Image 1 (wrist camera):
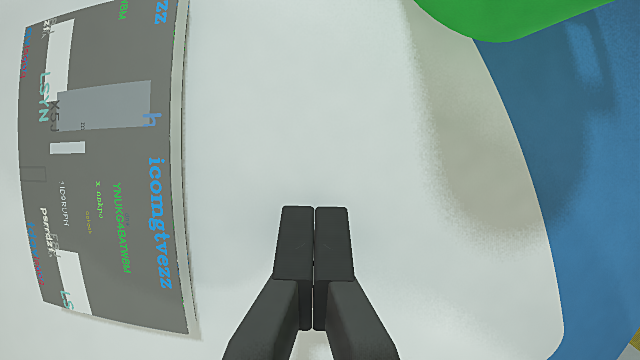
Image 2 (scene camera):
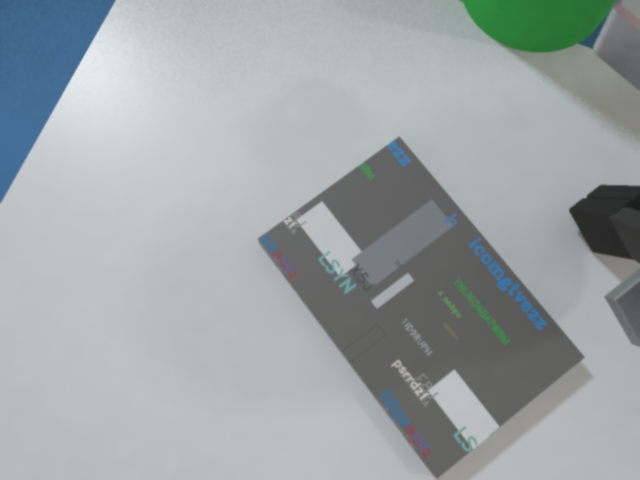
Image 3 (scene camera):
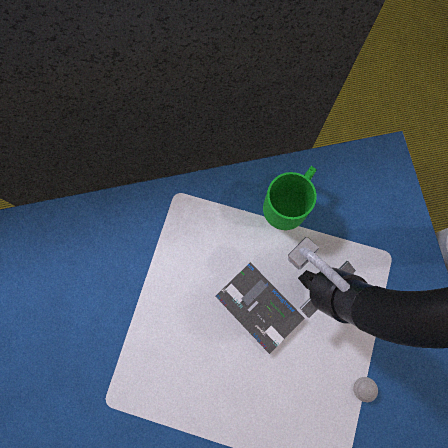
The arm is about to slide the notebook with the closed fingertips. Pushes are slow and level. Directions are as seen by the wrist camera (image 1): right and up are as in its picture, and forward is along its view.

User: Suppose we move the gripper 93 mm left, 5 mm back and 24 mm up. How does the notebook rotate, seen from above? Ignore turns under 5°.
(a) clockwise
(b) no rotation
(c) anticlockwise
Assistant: b

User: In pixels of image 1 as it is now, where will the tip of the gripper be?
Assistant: [88, 169]

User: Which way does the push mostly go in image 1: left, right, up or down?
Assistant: left
